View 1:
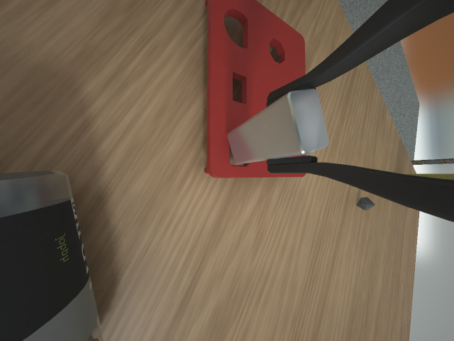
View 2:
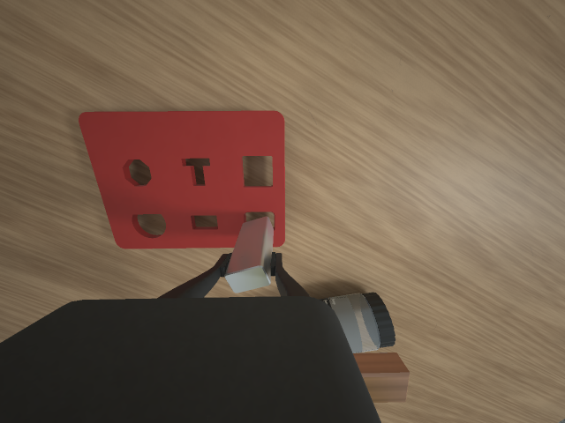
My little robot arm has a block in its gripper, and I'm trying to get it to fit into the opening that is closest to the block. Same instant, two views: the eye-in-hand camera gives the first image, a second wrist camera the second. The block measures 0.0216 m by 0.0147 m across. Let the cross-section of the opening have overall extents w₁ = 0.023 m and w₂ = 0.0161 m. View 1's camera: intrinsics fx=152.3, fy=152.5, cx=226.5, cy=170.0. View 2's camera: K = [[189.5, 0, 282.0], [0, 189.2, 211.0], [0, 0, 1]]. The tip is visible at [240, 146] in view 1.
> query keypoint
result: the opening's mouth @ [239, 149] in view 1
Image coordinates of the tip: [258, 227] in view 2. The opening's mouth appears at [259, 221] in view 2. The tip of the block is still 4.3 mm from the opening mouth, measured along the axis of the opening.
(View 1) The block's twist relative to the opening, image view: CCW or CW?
CCW
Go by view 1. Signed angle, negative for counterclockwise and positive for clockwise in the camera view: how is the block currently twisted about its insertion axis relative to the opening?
-17°
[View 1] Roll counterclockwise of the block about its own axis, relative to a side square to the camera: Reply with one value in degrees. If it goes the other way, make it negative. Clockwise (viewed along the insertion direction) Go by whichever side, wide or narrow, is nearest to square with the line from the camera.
-5
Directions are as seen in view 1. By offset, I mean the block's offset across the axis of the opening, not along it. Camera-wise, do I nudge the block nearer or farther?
farther
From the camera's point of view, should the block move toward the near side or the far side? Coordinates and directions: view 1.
Toward the far side.
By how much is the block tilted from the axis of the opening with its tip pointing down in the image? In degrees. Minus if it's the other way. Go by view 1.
3
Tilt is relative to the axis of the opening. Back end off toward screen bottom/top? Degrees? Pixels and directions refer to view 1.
Toward screen top, 3°
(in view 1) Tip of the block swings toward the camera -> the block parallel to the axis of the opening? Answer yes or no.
Yes
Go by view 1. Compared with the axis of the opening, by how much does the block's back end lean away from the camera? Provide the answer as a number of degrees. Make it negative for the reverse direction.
-8
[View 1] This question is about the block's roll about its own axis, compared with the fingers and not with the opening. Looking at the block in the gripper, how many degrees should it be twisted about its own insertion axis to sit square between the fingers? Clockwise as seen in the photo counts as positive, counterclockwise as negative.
17°
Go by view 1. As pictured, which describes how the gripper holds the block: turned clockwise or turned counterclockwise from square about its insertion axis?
It's held turned counterclockwise from square.
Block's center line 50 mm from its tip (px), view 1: [301, 123]
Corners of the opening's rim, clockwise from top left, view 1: [230, 131], [248, 134], [248, 165], [230, 165]
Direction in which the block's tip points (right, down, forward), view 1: [-0.37, 0.03, 0.93]
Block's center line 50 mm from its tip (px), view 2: [248, 275]
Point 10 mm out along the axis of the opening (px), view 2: [258, 226]
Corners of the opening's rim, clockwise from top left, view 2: [244, 212], [273, 212], [274, 231], [245, 231]
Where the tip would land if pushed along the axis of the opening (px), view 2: [258, 225]
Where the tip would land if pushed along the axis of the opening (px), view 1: [236, 147]
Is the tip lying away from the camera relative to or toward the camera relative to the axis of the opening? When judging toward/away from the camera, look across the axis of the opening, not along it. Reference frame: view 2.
Away
